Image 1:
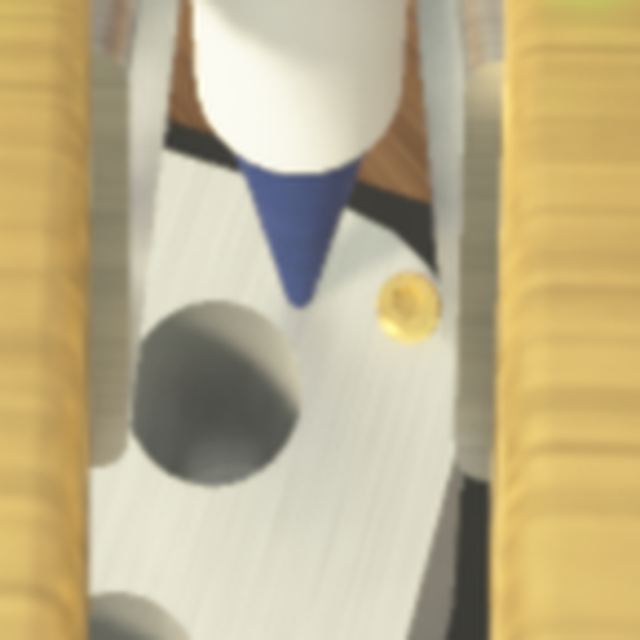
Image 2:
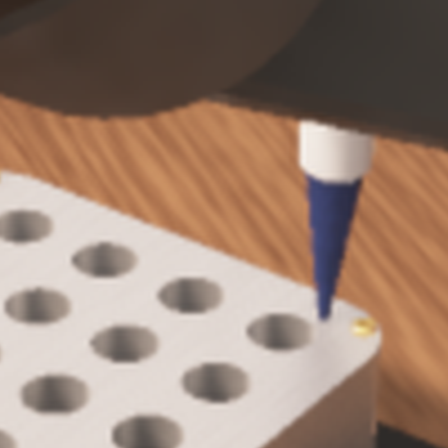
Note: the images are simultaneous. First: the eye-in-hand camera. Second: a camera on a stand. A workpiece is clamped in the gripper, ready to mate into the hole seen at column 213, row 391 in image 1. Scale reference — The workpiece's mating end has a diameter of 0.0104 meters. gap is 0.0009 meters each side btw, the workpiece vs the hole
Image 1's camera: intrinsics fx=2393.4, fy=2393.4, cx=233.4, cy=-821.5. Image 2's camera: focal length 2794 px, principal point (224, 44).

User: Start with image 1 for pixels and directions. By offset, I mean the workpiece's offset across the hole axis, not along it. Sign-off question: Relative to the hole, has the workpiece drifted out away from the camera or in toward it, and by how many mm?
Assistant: Out away from the camera, 5.9 mm

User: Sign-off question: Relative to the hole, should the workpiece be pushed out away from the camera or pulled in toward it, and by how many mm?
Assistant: In toward the camera, 5.9 mm

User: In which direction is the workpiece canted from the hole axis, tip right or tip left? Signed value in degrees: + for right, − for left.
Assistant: -1

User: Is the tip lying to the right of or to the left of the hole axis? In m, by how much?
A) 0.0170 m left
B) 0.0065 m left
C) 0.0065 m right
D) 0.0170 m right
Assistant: C

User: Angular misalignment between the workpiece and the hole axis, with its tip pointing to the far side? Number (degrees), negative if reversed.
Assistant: 0
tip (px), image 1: (299, 293)
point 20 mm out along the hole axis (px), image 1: (198, 265)
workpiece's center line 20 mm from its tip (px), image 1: (299, 163)
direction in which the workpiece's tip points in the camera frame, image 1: [0.02, 0.74, 0.68]
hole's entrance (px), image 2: (281, 332)
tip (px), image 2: (323, 318)
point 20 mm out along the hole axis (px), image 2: (285, 234)
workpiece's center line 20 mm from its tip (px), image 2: (330, 221)
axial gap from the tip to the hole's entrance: 0.0002 m
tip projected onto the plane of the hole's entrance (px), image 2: (323, 319)
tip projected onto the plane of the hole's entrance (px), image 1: (299, 294)

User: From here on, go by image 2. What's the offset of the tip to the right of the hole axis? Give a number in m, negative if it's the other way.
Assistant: 0.0073
